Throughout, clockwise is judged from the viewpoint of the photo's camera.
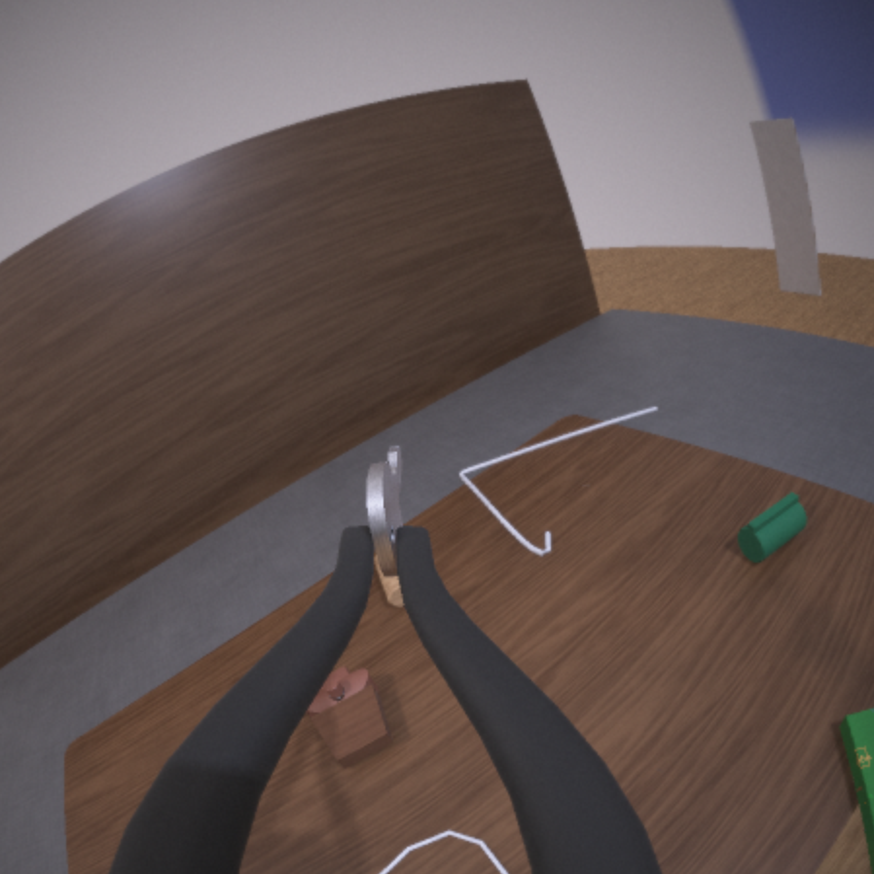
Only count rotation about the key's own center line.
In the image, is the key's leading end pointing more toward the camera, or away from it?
away
